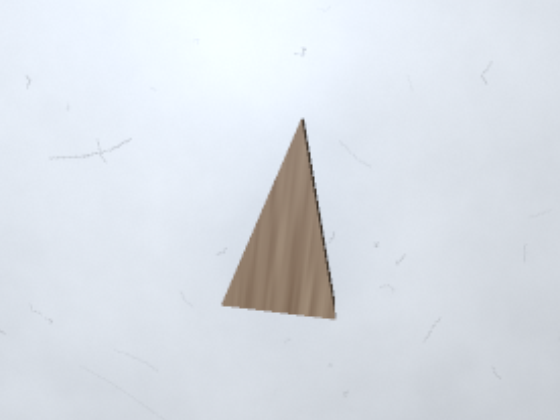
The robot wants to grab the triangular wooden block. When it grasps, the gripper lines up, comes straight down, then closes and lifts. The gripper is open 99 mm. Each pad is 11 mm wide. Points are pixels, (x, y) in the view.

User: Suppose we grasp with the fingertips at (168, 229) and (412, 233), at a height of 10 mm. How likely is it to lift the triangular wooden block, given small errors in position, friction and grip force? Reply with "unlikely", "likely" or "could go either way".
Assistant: likely
